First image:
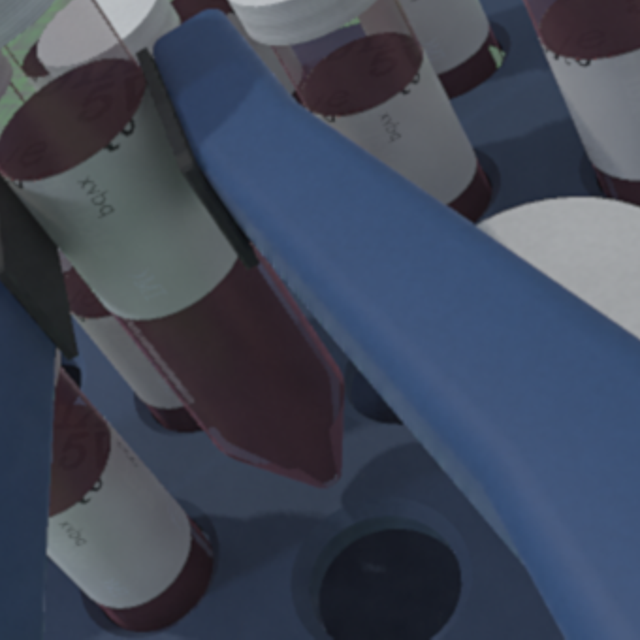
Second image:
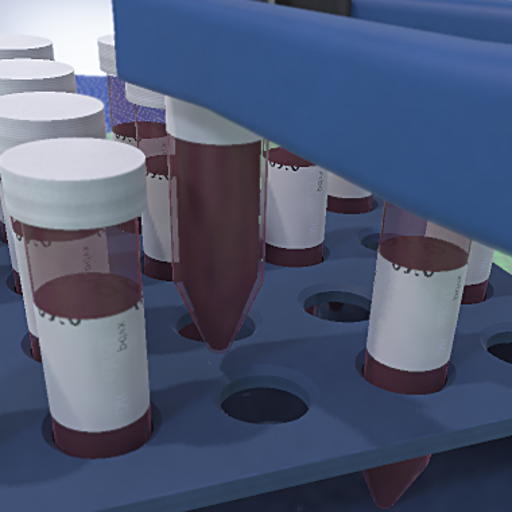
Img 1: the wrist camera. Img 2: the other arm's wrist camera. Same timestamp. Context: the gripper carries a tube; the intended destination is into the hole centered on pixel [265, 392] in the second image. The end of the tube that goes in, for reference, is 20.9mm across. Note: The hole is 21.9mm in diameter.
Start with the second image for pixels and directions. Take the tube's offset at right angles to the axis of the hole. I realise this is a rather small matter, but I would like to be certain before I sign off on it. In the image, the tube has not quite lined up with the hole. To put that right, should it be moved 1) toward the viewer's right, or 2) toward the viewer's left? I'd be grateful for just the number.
1
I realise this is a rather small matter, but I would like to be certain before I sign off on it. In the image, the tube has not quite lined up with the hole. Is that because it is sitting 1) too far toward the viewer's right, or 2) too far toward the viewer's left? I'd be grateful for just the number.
2
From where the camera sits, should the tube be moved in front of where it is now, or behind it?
in front
